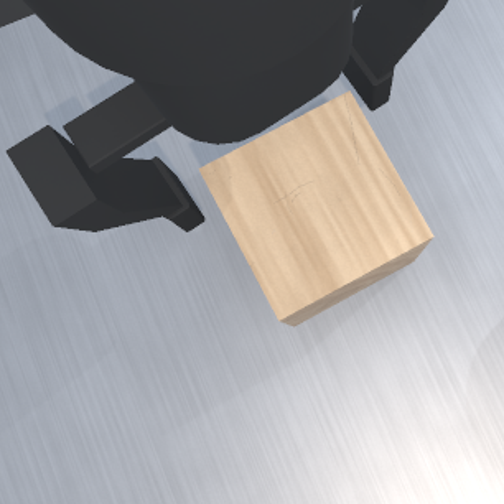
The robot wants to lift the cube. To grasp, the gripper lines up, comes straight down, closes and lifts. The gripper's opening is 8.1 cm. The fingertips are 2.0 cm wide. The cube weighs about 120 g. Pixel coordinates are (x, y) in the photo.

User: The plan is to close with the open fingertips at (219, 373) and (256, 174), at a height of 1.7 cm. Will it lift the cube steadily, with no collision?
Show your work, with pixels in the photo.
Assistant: Way in: a finger hits the cube at (268, 143).
Answer: No
